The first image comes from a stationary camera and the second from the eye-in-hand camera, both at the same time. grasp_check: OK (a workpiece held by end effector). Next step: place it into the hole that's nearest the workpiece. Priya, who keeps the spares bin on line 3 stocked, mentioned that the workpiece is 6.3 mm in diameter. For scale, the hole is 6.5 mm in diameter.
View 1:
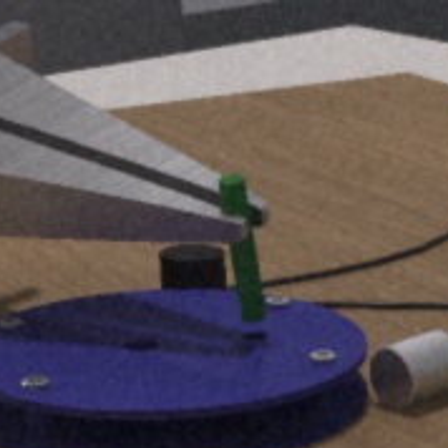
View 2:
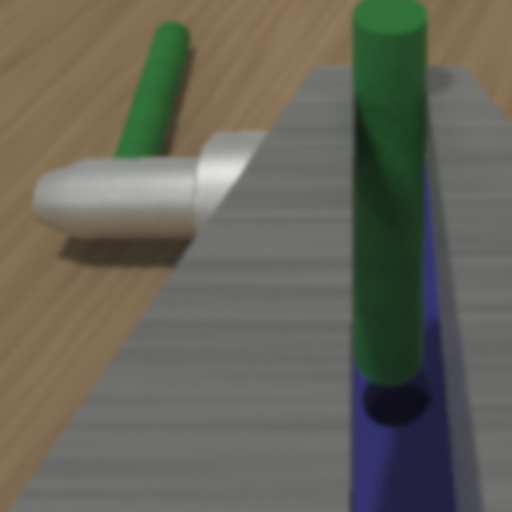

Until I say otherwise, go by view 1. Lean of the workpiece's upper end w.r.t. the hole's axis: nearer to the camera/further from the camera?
nearer

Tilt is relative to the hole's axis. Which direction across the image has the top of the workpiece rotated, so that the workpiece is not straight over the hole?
Left

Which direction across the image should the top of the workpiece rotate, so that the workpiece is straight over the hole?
Right

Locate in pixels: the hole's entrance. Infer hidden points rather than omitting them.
(254, 335)

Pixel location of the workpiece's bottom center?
(254, 317)

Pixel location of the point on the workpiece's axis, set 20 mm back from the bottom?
(241, 240)

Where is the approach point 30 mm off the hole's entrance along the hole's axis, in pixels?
(249, 213)

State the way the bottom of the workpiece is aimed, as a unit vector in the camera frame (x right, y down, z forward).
[0.10, 0.82, 0.57]

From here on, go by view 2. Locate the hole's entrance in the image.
(396, 396)

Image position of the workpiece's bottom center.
(388, 356)

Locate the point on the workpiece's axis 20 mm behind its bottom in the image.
(389, 169)

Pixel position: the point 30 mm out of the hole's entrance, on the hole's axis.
(337, 116)

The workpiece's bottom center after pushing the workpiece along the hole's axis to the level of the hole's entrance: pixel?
(396, 396)

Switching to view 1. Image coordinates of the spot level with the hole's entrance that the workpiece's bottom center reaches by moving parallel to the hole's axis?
(254, 335)

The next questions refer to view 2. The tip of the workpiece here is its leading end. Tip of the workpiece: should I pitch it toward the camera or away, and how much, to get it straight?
Toward, 2.0°

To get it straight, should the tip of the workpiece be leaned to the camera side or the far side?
Lean it 2.0° to the camera side.
